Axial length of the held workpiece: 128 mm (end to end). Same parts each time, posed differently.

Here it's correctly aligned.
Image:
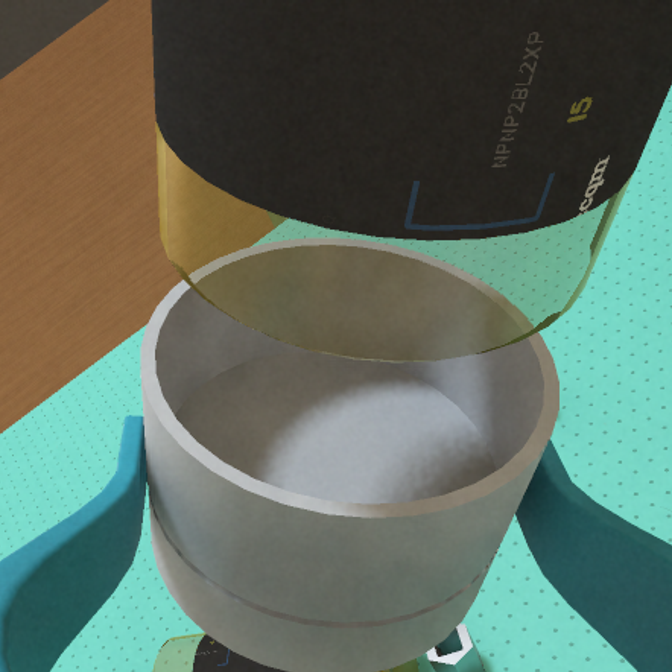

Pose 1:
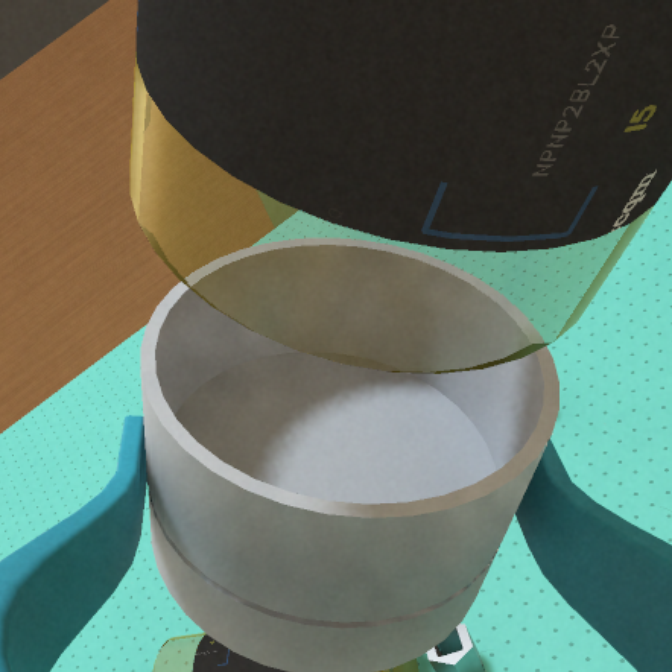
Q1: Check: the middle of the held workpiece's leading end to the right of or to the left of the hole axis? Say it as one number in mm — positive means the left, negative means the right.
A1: 1.4

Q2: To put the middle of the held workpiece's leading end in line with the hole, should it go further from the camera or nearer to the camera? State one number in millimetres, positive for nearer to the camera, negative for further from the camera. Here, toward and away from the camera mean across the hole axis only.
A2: -9.4

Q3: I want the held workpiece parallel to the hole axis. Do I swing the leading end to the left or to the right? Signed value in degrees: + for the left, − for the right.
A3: -7

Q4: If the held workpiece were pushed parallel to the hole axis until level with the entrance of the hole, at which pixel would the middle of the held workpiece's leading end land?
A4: (331, 390)

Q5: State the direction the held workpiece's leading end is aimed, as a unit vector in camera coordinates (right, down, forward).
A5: [-0.12, 0.59, 0.80]

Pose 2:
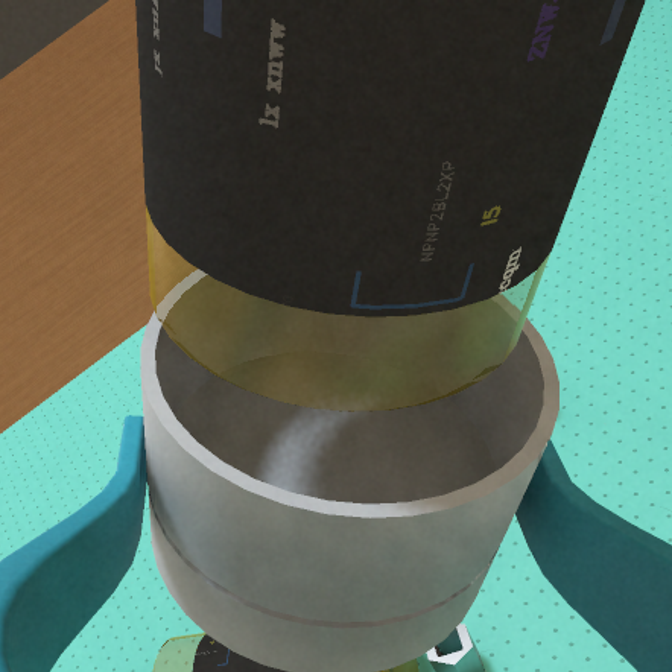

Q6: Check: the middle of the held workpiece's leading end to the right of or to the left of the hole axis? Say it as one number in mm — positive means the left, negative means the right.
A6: 4.0

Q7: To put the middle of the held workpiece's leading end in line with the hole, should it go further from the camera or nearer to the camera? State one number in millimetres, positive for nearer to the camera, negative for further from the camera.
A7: 7.2

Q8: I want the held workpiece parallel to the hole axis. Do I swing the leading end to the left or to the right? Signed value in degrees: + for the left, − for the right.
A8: 0

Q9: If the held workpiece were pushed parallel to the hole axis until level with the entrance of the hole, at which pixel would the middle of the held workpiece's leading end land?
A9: (327, 325)

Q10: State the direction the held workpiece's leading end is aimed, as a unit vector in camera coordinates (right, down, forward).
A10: [-0.01, 0.67, 0.74]

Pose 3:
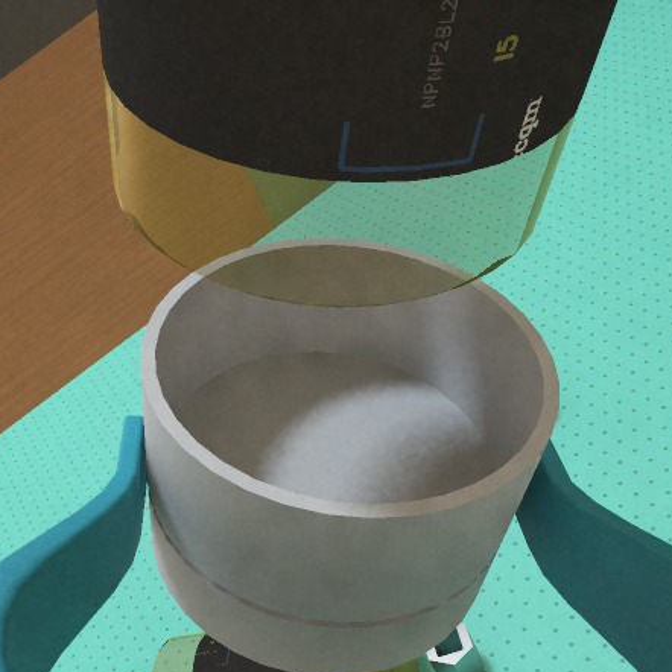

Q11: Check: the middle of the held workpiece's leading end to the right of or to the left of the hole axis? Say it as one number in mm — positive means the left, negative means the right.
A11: 7.9

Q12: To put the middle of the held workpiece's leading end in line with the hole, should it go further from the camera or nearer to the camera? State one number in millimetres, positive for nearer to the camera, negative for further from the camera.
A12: 4.9

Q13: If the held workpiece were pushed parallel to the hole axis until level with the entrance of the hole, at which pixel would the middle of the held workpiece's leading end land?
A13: (303, 330)

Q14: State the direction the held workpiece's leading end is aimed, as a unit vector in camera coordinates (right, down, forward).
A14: [-0.01, 0.64, 0.77]

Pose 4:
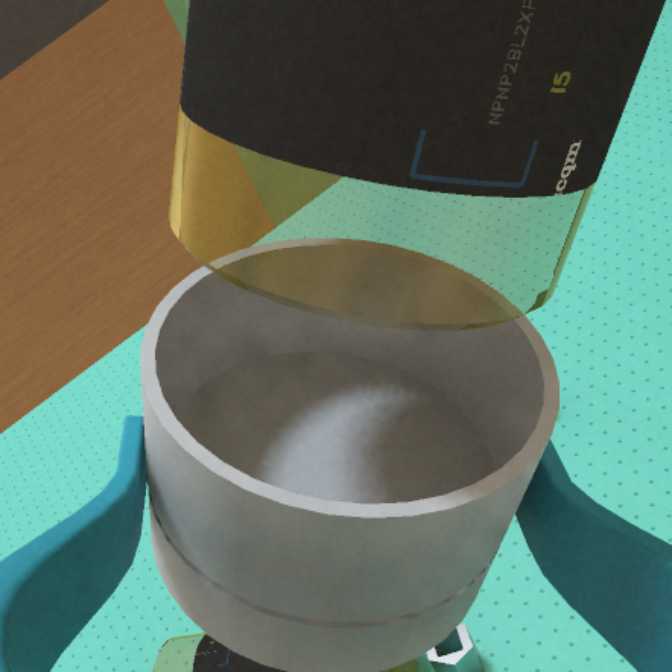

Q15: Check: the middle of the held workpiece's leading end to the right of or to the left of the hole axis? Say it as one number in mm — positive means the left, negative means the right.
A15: 1.3

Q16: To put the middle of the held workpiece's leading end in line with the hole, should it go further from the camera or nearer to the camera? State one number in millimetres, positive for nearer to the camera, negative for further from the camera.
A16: 8.6

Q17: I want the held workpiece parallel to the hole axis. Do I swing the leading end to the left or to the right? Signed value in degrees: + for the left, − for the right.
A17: -3

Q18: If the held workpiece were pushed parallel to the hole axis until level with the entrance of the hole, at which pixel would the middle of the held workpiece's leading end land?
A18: (344, 322)

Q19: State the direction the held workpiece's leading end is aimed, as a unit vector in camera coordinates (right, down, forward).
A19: [-0.12, 0.82, 0.56]

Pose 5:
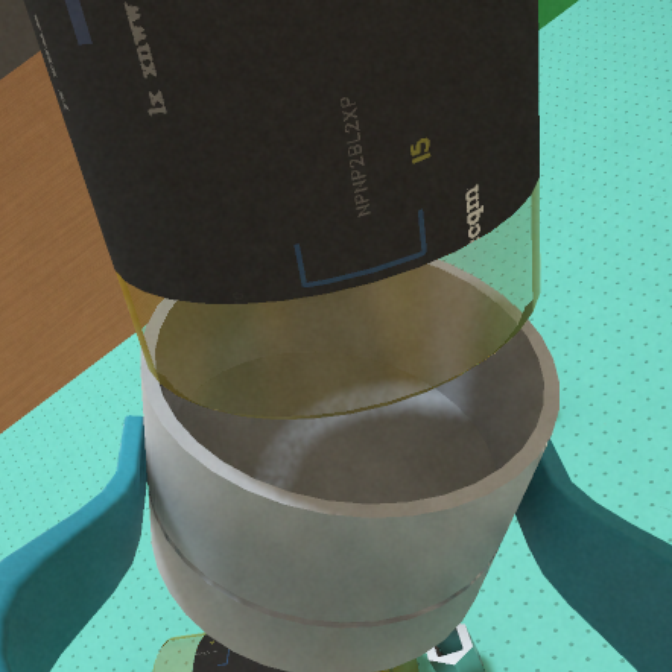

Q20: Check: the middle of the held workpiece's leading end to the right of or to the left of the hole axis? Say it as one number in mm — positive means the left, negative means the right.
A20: 3.5

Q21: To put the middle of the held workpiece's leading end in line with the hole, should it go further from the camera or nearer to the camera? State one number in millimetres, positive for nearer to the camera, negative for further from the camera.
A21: -1.6

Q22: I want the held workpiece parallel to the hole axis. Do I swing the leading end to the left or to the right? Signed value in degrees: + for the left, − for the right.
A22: 17

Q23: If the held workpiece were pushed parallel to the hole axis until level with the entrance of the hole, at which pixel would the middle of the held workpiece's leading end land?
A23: (325, 357)

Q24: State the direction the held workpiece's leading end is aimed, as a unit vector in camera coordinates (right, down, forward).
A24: [0.24, 0.78, 0.58]

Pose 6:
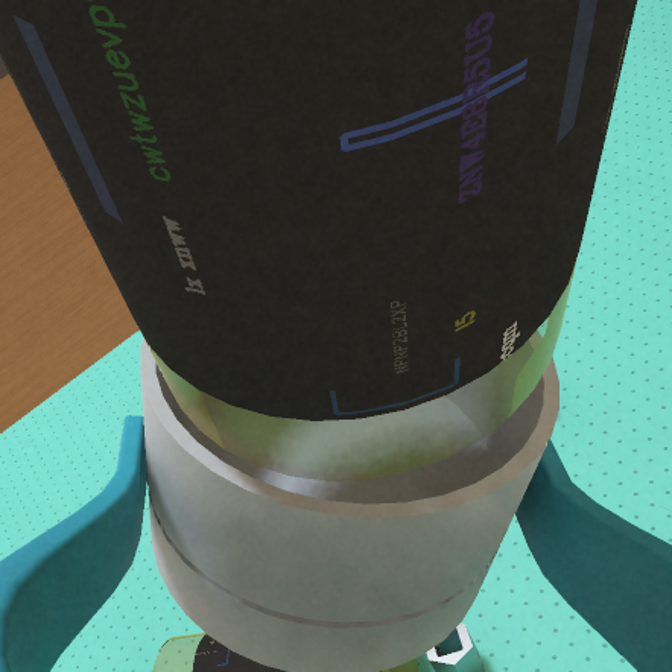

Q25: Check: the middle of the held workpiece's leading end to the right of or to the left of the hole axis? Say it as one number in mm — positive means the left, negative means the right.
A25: 0.8

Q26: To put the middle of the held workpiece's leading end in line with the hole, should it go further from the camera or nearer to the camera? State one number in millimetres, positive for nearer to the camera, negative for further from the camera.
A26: -2.6

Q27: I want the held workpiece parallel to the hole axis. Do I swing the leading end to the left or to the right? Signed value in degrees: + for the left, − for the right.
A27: 11

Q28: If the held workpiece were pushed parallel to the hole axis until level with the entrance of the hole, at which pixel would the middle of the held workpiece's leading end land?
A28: (340, 363)

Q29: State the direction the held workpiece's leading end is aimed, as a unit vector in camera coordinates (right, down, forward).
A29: [0.23, 0.46, 0.86]

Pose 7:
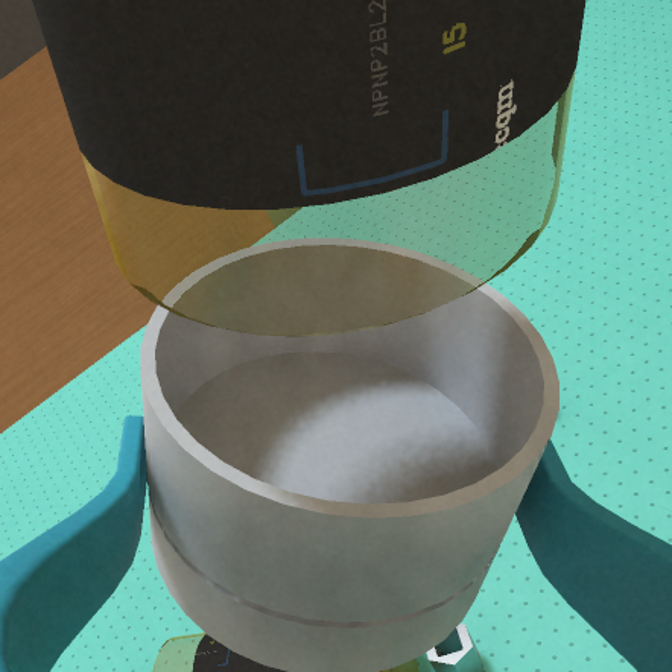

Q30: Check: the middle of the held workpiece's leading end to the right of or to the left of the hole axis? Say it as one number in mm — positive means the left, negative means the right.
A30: 7.2

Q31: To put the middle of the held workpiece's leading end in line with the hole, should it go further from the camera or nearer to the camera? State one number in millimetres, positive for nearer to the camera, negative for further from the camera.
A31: -2.0

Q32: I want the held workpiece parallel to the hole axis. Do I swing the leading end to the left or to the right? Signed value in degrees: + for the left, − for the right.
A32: 11

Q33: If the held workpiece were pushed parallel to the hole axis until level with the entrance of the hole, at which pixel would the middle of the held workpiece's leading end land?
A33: (303, 356)

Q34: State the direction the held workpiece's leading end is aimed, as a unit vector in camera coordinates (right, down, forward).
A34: [0.18, 0.66, 0.73]
